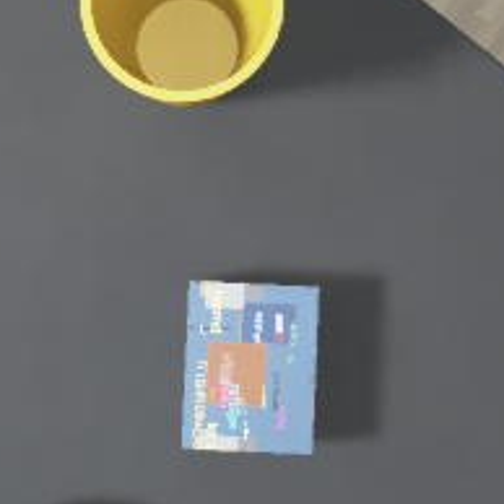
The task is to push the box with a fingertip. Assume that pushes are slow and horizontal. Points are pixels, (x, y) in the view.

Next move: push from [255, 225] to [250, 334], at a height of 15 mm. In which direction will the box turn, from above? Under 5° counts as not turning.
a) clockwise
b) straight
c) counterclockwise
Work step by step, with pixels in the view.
In the view, it goes mostly down.
The center of mass is at [249, 364].
The push's line passes through the center of mass.
Pushing down, through the center of mass, slides it with almost no turn.
Answer: b
